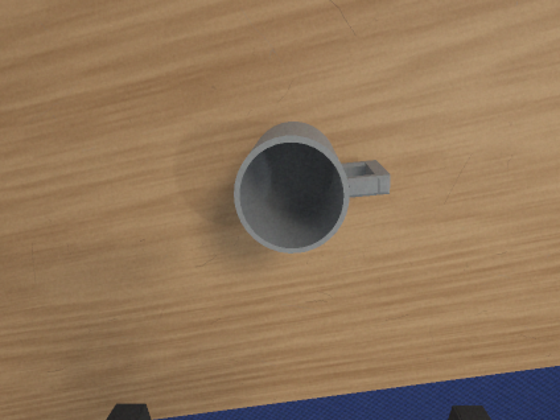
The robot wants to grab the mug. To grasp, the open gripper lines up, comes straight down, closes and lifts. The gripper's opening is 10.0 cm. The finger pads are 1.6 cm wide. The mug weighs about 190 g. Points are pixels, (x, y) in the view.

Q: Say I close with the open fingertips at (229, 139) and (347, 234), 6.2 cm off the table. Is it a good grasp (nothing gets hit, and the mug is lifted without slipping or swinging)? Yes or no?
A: Yes
